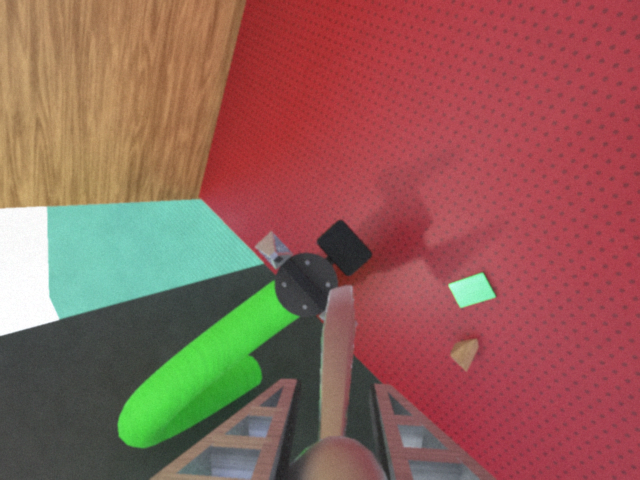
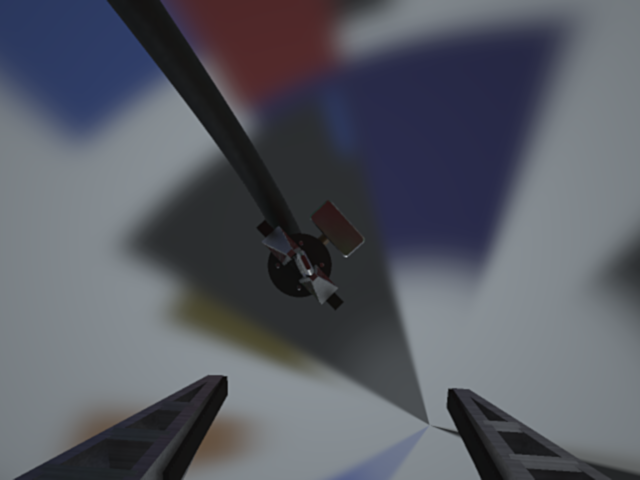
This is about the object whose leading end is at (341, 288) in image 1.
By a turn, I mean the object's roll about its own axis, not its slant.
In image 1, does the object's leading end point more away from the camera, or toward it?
Away
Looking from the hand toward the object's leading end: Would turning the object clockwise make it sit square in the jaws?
Yes
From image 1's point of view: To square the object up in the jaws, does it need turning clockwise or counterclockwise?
Clockwise
